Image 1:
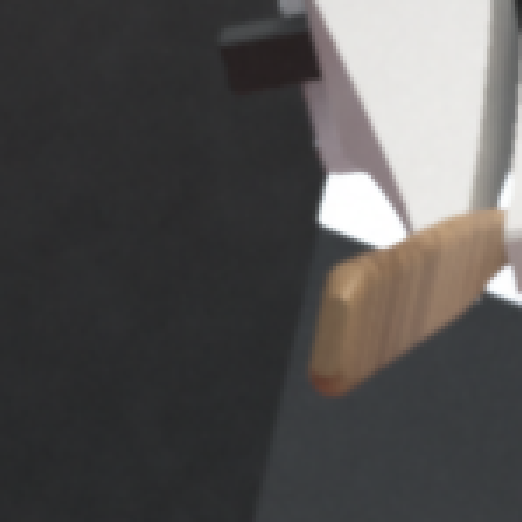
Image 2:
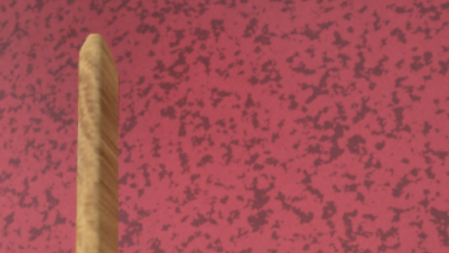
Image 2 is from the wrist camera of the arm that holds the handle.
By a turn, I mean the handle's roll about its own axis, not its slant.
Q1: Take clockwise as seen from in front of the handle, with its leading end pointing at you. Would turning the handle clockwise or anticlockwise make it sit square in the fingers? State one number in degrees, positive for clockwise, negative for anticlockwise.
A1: -20
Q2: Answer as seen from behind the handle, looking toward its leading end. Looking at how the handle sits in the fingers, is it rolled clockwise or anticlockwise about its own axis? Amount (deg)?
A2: 20° anticlockwise
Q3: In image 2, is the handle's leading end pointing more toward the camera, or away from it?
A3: away
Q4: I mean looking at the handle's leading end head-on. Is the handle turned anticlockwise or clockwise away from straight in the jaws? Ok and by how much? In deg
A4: 20° clockwise
